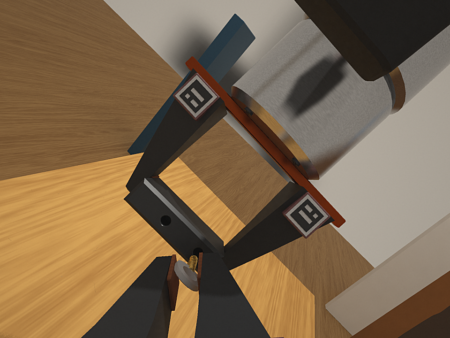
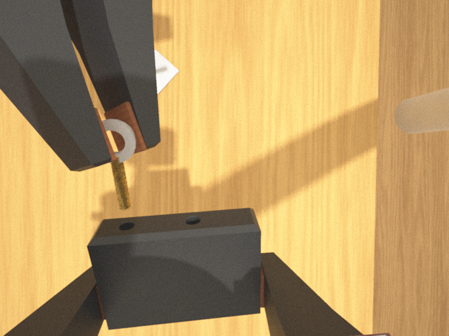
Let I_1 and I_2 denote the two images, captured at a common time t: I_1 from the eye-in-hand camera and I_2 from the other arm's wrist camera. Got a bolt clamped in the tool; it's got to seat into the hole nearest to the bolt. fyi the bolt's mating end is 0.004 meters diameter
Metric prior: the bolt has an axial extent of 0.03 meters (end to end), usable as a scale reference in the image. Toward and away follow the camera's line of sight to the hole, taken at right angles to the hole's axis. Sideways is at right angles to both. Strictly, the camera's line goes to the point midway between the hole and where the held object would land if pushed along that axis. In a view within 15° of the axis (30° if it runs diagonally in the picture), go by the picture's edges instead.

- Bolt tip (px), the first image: (193, 259)
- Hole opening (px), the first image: (197, 253)
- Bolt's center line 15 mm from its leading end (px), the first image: (190, 269)
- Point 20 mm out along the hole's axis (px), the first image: (194, 265)
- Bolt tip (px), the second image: (125, 207)
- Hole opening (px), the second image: (126, 225)
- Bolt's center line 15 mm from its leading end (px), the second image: (117, 165)
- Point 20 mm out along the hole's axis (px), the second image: (115, 170)
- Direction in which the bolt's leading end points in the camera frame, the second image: [0.03, 0.93, 0.37]
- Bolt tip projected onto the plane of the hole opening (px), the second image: (128, 222)
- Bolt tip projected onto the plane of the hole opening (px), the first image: (194, 256)

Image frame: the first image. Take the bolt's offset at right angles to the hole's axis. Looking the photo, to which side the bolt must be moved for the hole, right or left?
Right

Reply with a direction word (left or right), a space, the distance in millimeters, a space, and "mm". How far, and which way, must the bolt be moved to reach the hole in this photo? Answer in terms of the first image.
right 1.5 mm

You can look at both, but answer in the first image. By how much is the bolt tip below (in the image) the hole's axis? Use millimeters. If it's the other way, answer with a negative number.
1.5

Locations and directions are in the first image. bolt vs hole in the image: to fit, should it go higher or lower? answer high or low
high
